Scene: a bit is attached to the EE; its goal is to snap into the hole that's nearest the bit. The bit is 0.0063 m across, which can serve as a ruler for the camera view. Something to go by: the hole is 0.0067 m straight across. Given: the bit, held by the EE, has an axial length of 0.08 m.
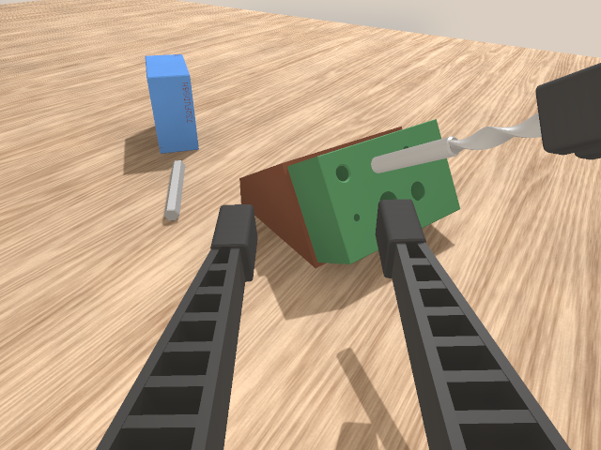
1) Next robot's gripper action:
It's lined up and straight, so push it straight in.
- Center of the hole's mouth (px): (343, 173)
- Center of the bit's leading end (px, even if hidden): (376, 165)
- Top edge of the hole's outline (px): (341, 165)
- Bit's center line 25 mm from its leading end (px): (427, 152)
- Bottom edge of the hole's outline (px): (345, 180)
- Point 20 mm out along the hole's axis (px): (374, 165)
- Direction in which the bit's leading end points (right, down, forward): [-0.51, 0.05, 0.86]

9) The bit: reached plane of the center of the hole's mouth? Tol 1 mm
No
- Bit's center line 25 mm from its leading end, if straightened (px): (427, 152)
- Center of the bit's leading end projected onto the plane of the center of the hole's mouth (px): (343, 173)
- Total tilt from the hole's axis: 0°
